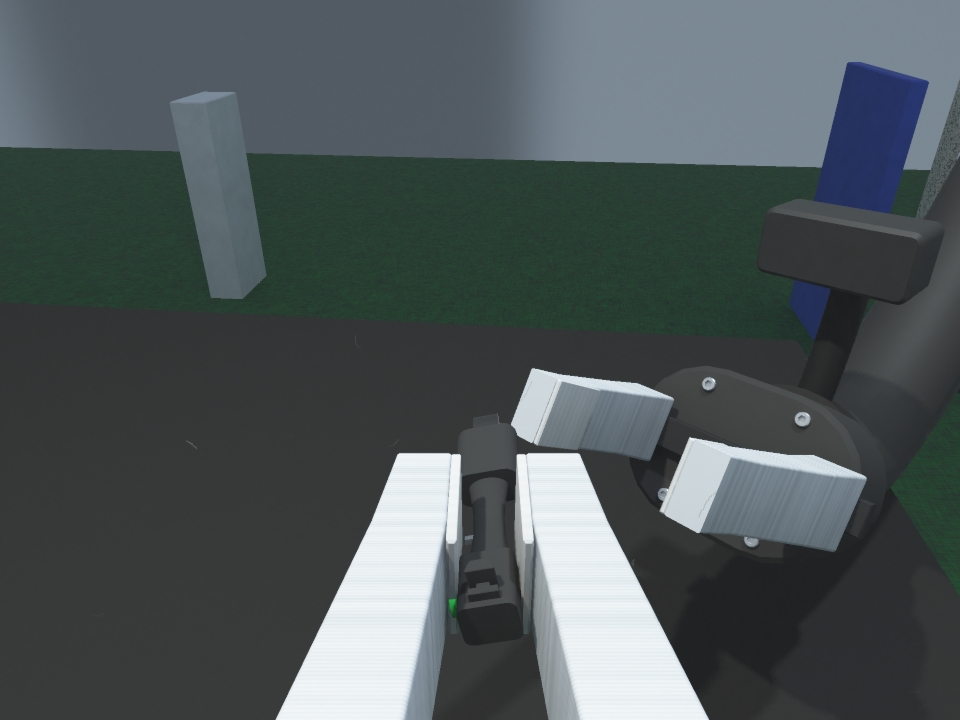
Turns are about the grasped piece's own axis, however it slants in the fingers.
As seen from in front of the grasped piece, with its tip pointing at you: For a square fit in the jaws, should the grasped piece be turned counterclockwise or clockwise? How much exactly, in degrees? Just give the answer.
12° counterclockwise

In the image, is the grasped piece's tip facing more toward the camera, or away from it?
away
